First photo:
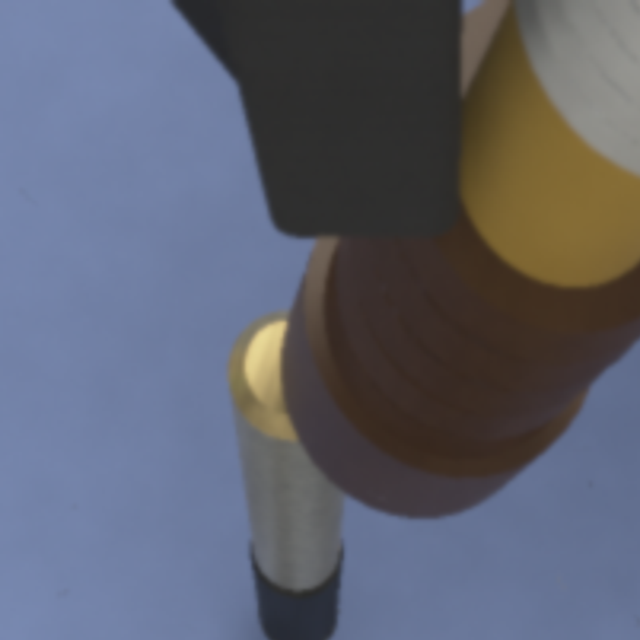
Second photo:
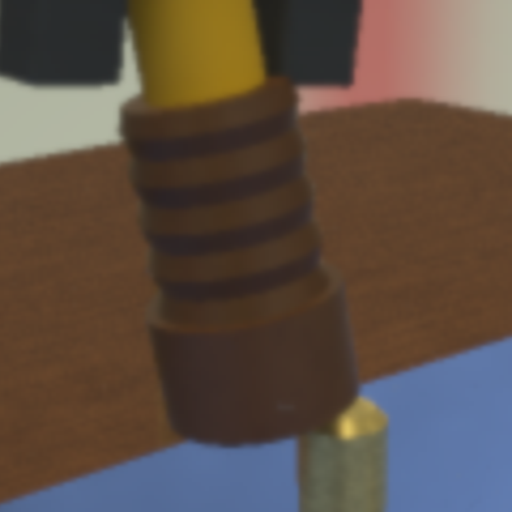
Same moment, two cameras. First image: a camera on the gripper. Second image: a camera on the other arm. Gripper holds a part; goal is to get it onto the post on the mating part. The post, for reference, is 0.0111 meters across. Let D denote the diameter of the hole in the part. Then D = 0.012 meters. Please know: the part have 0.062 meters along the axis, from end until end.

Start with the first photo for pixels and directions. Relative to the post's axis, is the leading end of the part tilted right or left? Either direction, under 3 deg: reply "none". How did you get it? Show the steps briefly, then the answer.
Leading end at (413, 381)
30 mm back along its center line: (524, 222)
If it were straight, that would be at (454, 185)
The difference has a component of 74.2 px right
At about 16.09 px/mm, that's 74.2 / 16.09 = 4.6 mm
Its back end leans asin(4.6 / 30) = 9° that way, so its leading end points left
Final answer: left
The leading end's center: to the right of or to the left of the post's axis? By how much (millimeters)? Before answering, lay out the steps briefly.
Leading end at (413, 381), post at (292, 368)
Gap along the axis ≈ 2.4 mm
Pushed straight on, it lands at (411, 392)
Its miss has a component of 121.1 px right
Scale that way ≈ 11.71 px/mm
Offset = 121.1 / 11.71 = 10.3 mm
Final answer: right, 10.3 mm
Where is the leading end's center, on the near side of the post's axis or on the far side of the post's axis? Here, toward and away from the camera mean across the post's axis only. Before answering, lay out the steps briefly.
The first photo: leading end at (413, 381), post at (292, 368)
The second photo: leading end at (264, 403), post at (342, 406)
Let g be the gap along the axis, d the offset away from the first photo's camera, and s the offset to the right in the first photo
s ≈ 10.3 mm
In the first photo it looks -0.8 mm out along the axis: 0.37 g + 0.92 d - 0.1 s = -0.8
In the second photo it looks 0.4 mm out along the axis: 0.93 g - 0.31 d - 0.2 s = 0.4
Solving: g = 2.4 mm, d = -0.7 mm
Final answer: near side
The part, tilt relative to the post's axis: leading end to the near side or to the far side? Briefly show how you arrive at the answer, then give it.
Leading end at (413, 381)
30 mm back along its center line: (524, 222)
If it were straight, that would be at (454, 185)
The difference has a component of 21.9 px to the near side
At about 16.46 px/mm, that's 21.9 / 16.46 = 1.3 mm
Its back end leans asin(1.3 / 30) = 2° that way, so its leading end points to the far side
Final answer: far side
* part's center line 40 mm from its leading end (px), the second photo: (200, 67)
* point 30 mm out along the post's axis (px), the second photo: (342, 161)
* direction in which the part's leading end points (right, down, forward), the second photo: [0.15, 0.88, 0.45]
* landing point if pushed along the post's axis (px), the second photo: (265, 422)
